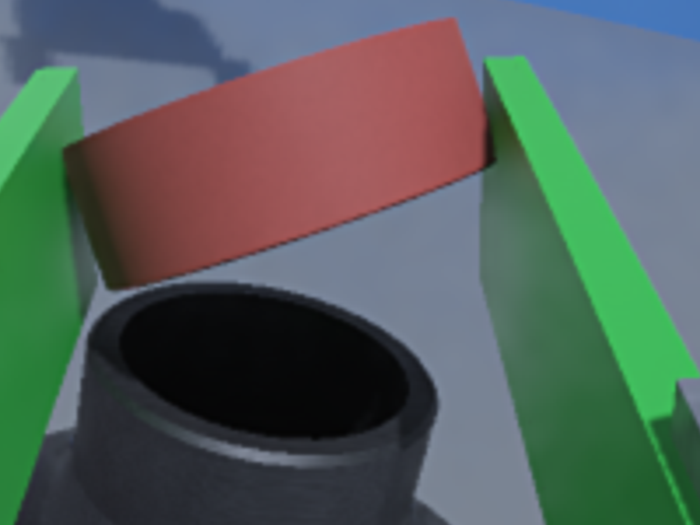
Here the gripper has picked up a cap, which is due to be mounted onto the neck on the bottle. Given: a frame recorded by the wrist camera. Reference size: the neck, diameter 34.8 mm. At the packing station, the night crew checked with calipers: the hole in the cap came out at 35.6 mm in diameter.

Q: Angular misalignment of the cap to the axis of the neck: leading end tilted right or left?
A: Right

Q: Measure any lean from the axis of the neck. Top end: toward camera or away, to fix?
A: toward

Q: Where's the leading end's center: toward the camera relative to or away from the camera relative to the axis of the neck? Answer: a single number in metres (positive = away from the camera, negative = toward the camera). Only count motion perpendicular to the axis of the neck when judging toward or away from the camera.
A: 0.0006

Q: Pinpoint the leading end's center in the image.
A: [303, 223]

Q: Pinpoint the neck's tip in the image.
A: [265, 359]

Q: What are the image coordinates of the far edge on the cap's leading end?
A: [332, 202]

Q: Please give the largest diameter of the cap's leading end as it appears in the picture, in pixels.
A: 414 px

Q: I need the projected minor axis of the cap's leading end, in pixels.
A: 26 px

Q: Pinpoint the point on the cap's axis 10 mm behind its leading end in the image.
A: [269, 120]

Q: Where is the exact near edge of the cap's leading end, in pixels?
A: [263, 251]

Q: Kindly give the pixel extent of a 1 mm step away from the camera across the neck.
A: 4.8

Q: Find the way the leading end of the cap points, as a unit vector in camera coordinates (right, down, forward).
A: [0.31, 0.94, 0.10]

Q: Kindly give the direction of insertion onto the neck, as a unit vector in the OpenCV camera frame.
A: [-0.22, 0.90, 0.38]

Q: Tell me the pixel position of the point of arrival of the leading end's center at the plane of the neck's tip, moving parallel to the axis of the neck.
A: [275, 358]

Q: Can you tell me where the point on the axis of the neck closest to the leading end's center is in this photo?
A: [293, 223]

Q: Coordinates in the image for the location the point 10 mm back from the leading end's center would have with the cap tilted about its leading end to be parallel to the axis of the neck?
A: [325, 122]

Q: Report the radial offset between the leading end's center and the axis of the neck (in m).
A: 0.0011 m
